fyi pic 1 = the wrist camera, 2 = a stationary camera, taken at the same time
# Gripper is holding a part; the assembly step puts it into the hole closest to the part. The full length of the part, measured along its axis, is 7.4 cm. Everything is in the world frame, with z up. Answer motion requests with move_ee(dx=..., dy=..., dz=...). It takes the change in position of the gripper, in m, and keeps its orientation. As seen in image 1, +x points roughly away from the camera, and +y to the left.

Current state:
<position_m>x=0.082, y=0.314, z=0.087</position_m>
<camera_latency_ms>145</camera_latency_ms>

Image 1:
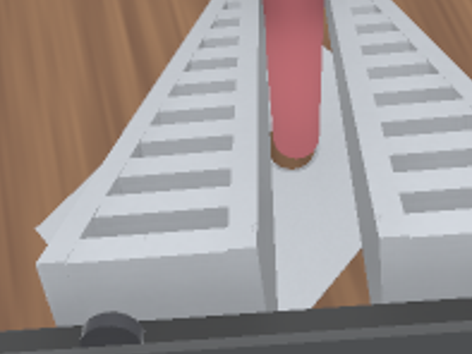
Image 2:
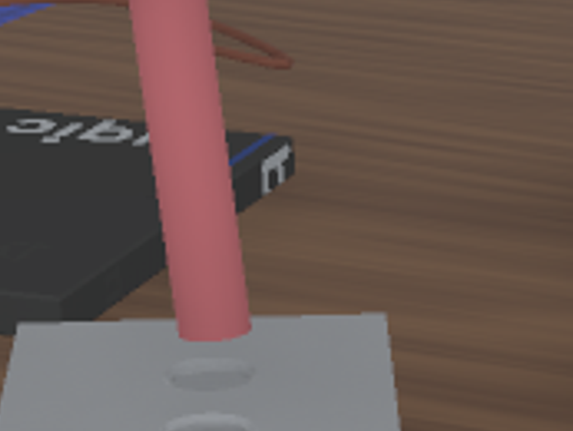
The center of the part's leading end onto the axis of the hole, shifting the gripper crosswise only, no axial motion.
move_ee(dx=0.000, dy=0.001, dz=0.000)
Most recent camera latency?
145 ms
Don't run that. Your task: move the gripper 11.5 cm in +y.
move_ee(dx=0.000, dy=0.115, dz=0.000)
